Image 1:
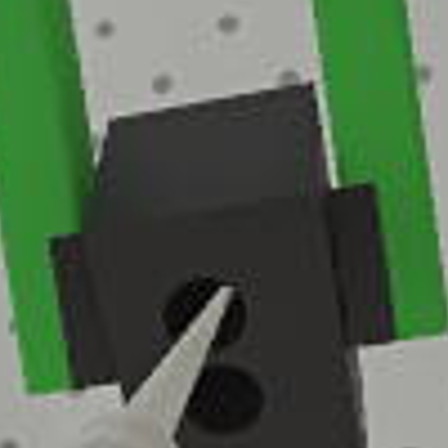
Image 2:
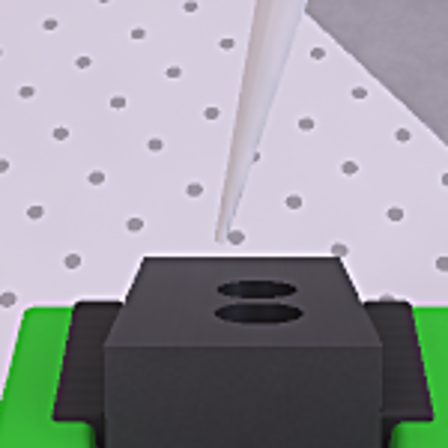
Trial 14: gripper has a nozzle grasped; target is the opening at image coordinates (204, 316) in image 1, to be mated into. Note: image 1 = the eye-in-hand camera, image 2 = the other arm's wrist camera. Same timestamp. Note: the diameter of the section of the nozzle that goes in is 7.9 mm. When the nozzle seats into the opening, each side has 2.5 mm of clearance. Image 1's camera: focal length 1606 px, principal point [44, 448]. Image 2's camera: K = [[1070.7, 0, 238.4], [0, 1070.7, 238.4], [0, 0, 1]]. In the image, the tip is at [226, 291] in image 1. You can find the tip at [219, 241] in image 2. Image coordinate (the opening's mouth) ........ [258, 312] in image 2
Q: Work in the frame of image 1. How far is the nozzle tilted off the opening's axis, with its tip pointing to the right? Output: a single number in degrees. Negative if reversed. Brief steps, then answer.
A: Tip at [226, 291]
30 mm back along its center line: [162, 398]
If it were straight, that would be at [219, 397]
The difference has a component of 56.7 px to the left
At about 7.81 px/mm, that's 56.7 / 7.81 = 7.3 mm
Its back end leans asin(7.3 / 30) = 14° that way, so its tip points to the right
So: +14

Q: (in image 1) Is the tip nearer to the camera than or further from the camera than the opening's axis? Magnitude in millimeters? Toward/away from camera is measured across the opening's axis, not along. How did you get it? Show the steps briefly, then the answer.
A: Image 1: tip at [226, 291], opening at [204, 316]
Image 2: tip at [219, 241], opening at [258, 312]
Let g be the gap along the axis, d the offset away from image 1's camera, and s the offset to the right in image 1
s ≈ 2.9 mm
In image 1 it looks -3.8 mm out along the axis: 0.47 g + 0.89 d - 0.01 s = -3.8
In image 2 it looks 9.4 mm out along the axis: 0.97 g + 0.24 d + 0.06 s = 9.4
Solving: g = 12.1 mm, d = -10.7 mm
So: Nearer, 10.7 mm

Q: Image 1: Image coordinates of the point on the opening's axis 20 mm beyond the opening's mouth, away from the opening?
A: [199, 381]

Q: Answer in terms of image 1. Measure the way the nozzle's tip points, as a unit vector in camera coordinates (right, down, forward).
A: [0.36, -0.54, 0.76]

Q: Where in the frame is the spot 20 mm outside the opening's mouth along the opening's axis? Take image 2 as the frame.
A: [259, 174]

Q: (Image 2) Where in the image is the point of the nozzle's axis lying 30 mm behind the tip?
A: [276, 18]

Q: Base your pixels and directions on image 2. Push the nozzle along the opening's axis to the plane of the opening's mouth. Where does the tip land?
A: [219, 330]

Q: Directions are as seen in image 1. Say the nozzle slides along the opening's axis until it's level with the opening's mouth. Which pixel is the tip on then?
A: [228, 254]

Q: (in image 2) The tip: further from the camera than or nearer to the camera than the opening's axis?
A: Nearer

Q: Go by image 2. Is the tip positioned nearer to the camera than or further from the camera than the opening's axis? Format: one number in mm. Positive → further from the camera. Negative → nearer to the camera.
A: -9.6
